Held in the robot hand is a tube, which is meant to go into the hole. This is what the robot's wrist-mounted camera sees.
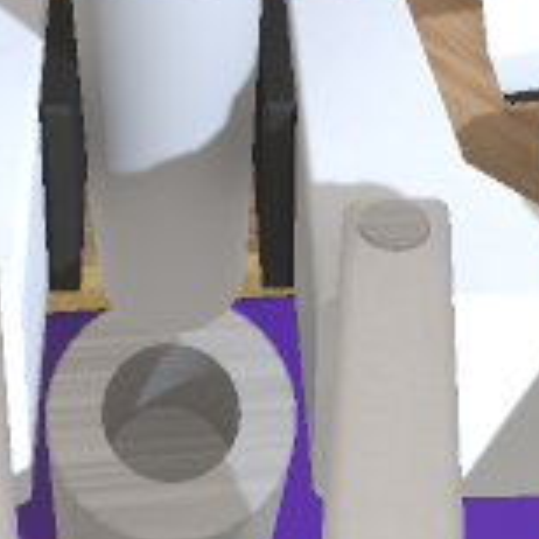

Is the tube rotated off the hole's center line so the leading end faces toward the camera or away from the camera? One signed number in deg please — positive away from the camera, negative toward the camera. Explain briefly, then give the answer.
Leading end at (171, 262)
30 mm back along its center line: (168, 108)
If it were straight, that would be at (178, 120)
The difference has a component of 12.1 px away from the camera
At about 11.44 px/mm, that's 12.1 / 11.44 = 1.1 mm
Its tail end leans asin(1.1 / 30) = 2° that way, so its leading end points toward the camera
Final answer: -2
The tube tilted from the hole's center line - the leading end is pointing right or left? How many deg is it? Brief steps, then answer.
Leading end at (171, 262)
30 mm back along its center line: (168, 108)
If it were straight, that would be at (178, 120)
The difference has a component of 10.7 px left
At about 12.54 px/mm, that's 10.7 / 12.54 = 0.9 mm
Its tail end leans asin(0.9 / 30) = 2° that way, so its leading end points right
Final answer: Right, 2 degrees
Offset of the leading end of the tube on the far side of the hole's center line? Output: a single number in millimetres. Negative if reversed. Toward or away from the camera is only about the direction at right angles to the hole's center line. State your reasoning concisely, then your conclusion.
Leading end at (171, 262), hole at (171, 411)
Gap along the axis ≈ 27.8 mm
Pushed straight in, it lands at (166, 363)
Its miss has a component of 48.5 px away from the camera
Scale that way ≈ 9.61 px/mm
Offset = 48.5 / 9.61 = 5.0 mm
Final answer: 5.0
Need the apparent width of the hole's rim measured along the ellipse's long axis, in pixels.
139 px
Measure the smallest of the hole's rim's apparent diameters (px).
138 px
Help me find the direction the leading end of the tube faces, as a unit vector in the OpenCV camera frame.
[0.00, 0.59, 0.80]
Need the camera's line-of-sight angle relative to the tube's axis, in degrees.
24 degrees
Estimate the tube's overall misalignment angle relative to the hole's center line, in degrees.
3 degrees
